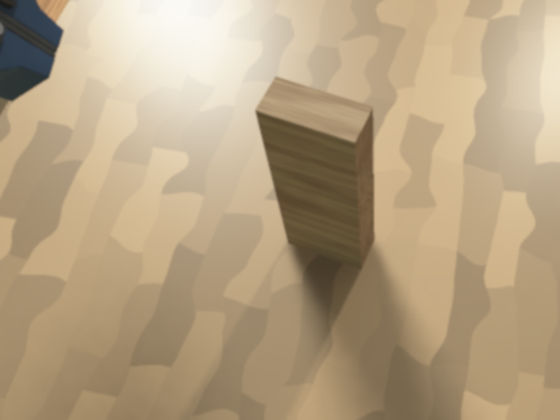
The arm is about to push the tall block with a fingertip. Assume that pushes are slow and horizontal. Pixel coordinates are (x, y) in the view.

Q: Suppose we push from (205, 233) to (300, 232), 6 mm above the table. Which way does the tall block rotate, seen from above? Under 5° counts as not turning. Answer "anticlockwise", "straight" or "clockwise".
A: straight
